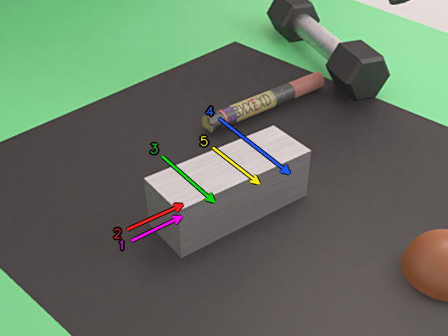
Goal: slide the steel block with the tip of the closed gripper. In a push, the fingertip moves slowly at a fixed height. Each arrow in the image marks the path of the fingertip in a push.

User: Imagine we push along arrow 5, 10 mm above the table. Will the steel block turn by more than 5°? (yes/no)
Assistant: yes

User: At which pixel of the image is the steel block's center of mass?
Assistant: (230, 187)

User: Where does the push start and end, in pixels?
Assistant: From (213, 148) to (258, 183)
